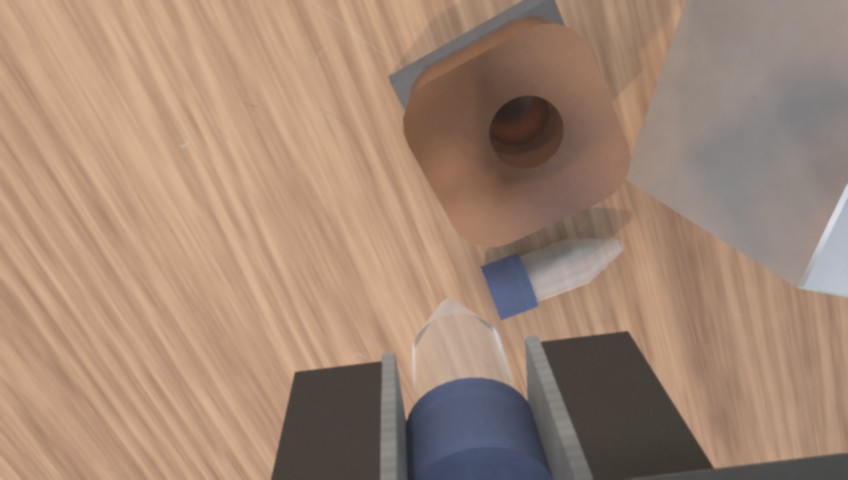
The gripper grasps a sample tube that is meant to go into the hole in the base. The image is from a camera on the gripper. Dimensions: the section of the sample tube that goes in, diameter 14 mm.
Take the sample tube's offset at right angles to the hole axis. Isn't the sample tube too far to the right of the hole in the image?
No
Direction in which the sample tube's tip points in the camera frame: [-0.05, -0.45, 0.89]
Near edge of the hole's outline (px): [520, 96]
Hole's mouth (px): [526, 133]
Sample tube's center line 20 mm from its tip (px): [462, 383]

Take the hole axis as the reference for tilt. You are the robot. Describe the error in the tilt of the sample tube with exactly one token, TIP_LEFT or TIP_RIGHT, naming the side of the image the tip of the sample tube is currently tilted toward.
TIP_LEFT
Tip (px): [449, 307]

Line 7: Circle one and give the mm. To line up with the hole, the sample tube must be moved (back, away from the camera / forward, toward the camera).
Forward, toward the camera, 20 mm

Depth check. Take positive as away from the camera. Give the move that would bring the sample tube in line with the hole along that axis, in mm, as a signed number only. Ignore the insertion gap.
-20

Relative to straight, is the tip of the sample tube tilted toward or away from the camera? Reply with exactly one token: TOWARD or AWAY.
TOWARD

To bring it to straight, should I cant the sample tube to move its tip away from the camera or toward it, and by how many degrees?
Tip away from the camera, 3°
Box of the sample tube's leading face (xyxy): [439, 298, 459, 315]
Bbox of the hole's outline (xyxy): [489, 95, 563, 168]
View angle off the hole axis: 16°
